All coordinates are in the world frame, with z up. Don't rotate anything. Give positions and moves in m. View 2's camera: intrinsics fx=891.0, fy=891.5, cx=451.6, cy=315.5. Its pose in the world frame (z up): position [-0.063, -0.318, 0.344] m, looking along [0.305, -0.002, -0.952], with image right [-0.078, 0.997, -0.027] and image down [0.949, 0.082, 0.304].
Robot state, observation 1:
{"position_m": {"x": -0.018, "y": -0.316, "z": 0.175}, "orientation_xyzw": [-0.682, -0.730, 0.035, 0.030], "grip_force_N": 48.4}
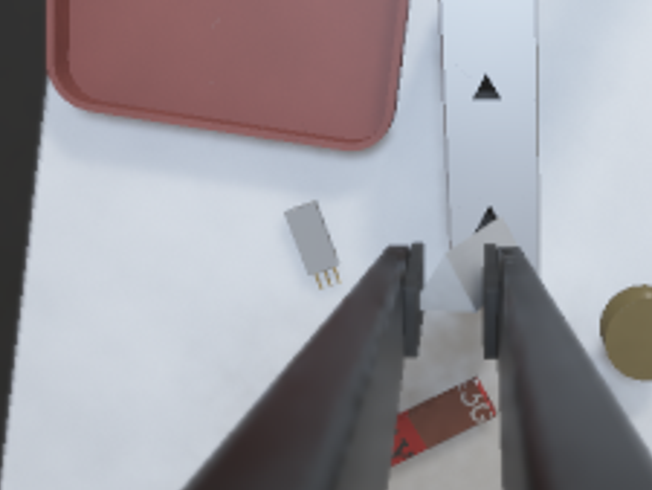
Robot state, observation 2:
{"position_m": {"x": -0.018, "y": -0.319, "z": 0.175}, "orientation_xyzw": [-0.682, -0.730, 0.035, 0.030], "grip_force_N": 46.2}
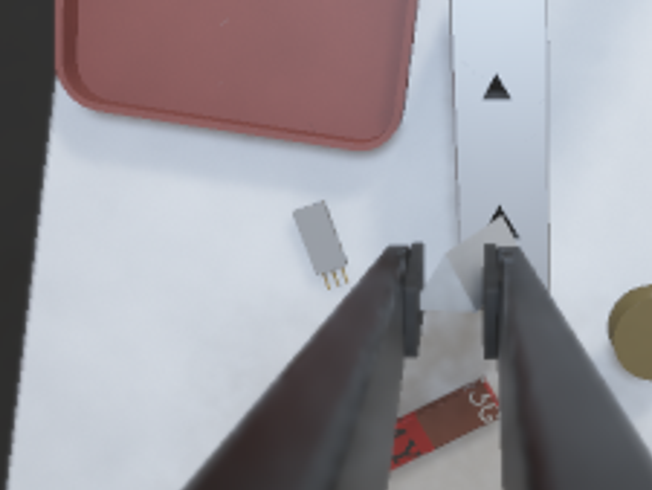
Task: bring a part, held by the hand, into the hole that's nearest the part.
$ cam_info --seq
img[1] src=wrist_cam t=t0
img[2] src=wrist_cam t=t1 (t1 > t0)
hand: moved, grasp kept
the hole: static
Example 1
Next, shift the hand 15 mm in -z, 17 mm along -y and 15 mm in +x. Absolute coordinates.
{"x": -0.003, "y": -0.336, "z": 0.160}

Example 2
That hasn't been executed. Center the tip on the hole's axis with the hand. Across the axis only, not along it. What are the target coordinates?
{"x": -0.015, "y": -0.318, "z": 0.175}
